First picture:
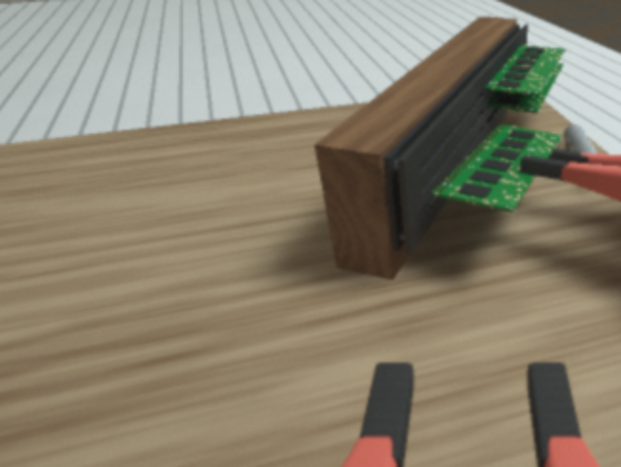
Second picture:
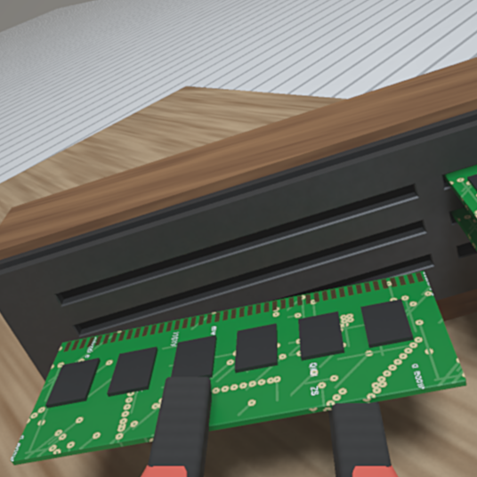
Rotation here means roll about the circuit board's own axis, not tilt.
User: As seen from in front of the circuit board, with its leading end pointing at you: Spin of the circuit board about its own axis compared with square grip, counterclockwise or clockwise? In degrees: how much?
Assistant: Clockwise, 14°
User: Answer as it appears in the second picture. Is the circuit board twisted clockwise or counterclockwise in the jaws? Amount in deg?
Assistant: Counterclockwise, 14°
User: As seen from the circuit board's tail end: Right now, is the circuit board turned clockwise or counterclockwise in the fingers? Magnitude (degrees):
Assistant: Counterclockwise, 14°
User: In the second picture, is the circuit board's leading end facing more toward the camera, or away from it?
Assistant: Away
